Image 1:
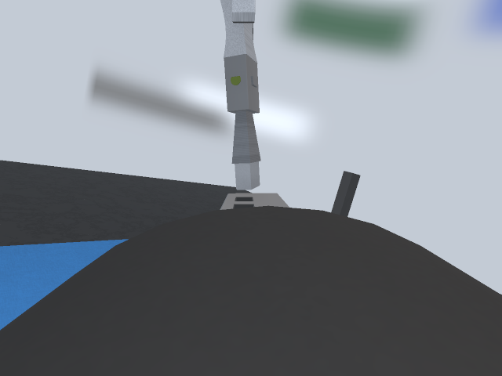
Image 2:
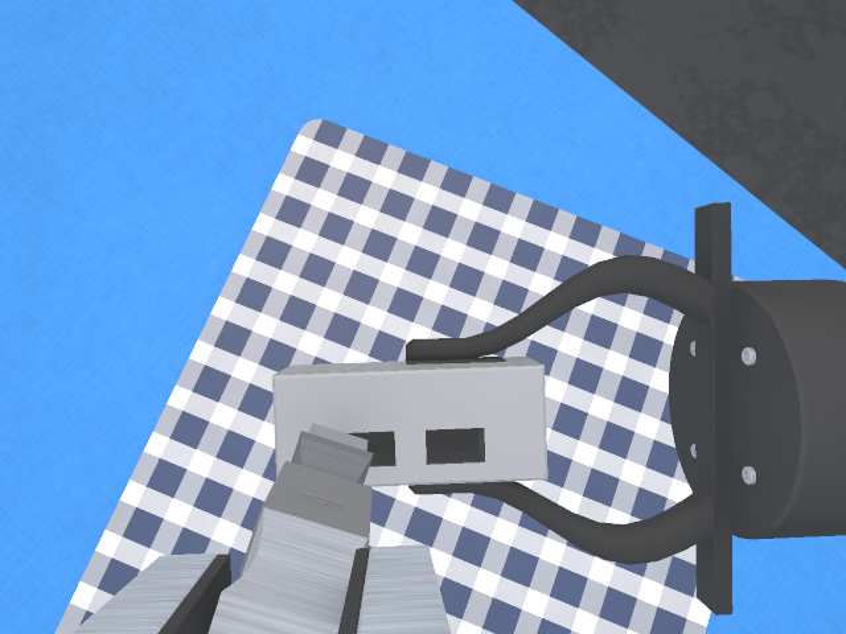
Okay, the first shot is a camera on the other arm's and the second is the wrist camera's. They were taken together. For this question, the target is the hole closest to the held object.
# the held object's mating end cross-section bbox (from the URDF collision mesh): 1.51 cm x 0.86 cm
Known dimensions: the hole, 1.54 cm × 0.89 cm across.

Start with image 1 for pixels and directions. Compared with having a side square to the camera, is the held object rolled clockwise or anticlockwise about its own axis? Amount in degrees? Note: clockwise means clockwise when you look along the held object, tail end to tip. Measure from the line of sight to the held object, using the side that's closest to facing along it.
clockwise, 20.3 degrees

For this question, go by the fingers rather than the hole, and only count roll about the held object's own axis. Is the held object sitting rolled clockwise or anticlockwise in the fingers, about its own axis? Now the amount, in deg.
clockwise, 20.5 degrees

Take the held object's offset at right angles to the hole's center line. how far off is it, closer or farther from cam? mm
farther, 8 mm

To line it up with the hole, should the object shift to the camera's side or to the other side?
the camera's side

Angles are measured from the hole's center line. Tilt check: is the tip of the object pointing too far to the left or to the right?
right

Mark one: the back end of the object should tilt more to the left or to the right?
right

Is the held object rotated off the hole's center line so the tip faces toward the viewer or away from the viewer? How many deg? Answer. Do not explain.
away, 2.0 degrees

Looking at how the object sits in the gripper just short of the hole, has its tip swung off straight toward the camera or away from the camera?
Its tip has swung 2.0° away from the camera.

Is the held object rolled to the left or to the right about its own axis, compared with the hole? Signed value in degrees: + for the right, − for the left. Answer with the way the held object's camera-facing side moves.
-20.4
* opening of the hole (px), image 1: (244, 198)
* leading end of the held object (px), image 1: (248, 187)
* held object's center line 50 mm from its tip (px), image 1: (243, 94)
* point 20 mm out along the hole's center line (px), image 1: (244, 161)
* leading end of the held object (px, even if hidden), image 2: (335, 446)
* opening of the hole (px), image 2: (365, 449)
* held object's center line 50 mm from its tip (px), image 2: (315, 518)
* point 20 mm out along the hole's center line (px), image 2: (360, 468)
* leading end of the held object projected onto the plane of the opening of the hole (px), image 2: (337, 441)
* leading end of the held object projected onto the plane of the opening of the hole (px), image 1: (248, 196)

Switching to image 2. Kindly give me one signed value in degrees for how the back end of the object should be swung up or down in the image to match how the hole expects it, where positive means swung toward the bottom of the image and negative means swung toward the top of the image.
-3.1°

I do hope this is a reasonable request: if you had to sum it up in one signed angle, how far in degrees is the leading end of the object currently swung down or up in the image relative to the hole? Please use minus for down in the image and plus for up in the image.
+3.1°
